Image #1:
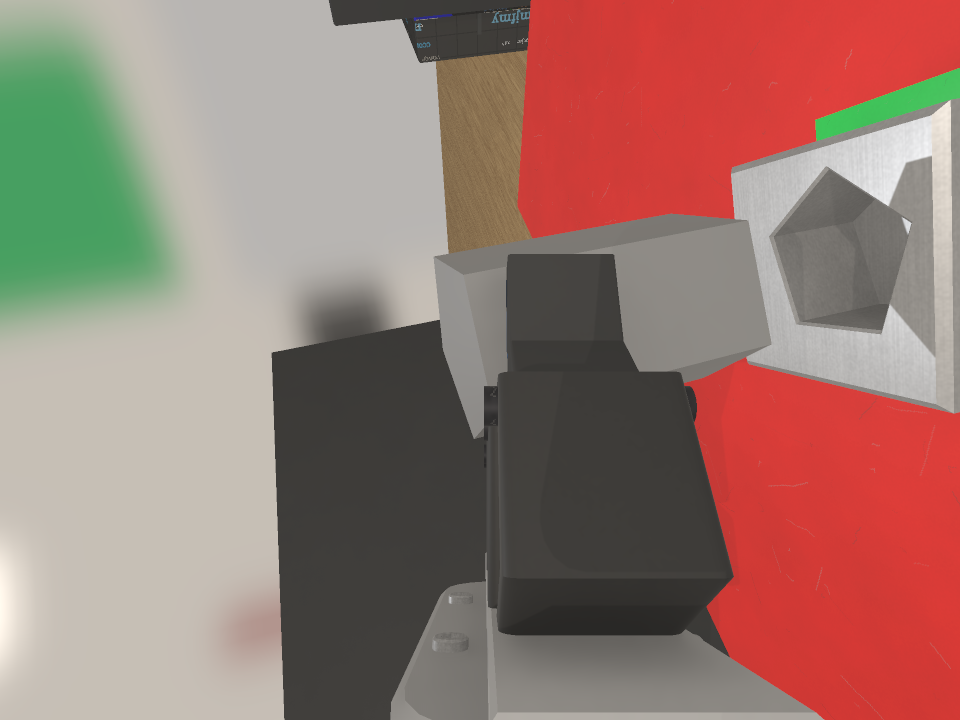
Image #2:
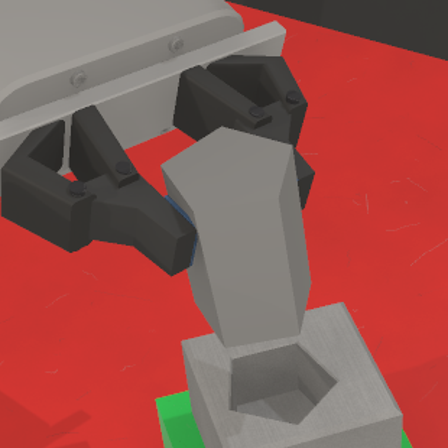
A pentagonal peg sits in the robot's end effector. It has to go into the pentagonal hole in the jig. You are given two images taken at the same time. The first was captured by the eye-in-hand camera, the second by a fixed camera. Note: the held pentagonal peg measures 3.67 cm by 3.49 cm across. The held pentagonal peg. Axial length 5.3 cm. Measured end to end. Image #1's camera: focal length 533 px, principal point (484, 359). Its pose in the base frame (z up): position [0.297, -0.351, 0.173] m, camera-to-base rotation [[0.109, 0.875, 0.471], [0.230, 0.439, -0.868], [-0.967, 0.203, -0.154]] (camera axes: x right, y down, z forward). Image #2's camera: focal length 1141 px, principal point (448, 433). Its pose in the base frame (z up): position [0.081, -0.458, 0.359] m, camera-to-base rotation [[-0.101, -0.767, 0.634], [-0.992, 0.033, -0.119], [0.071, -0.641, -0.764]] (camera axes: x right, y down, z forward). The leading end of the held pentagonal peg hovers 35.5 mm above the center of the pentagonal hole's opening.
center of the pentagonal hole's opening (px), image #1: (831, 258)
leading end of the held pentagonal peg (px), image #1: (704, 293)
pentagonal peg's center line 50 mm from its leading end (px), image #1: (476, 344)
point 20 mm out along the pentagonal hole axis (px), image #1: (753, 273)
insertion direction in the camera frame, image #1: [0.97, -0.20, 0.15]
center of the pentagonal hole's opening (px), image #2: (278, 381)
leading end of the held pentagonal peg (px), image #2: (256, 306)
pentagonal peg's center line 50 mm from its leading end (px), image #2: (231, 177)
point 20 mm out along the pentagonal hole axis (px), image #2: (276, 339)
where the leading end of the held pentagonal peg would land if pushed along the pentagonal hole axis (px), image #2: (262, 383)
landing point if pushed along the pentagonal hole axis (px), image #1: (851, 263)

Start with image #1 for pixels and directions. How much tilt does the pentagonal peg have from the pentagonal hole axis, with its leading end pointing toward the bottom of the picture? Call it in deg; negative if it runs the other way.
-0.9

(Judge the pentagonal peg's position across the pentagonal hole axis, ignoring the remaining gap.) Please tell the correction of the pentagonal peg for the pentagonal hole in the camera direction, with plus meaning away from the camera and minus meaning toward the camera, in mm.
+5.2 mm

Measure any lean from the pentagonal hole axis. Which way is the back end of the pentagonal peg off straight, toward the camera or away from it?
Toward the camera, by 4.5°.

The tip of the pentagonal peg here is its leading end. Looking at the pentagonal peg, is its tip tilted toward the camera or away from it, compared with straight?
away

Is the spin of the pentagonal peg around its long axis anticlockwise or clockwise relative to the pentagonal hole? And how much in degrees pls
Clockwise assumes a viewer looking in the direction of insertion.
anticlockwise, 25.9°

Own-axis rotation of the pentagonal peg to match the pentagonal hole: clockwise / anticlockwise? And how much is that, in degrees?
clockwise, 25.9°

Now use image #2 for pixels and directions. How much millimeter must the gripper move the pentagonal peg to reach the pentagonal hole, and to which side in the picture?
5.6 mm to the right

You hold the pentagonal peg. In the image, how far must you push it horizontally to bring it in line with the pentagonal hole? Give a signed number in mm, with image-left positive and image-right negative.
-5.6 mm
